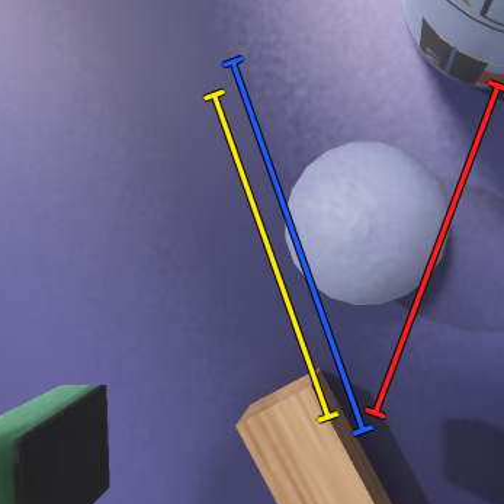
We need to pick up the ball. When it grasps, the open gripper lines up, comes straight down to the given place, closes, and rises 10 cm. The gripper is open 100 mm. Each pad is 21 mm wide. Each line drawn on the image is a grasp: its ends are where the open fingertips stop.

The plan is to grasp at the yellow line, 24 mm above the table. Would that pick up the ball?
No
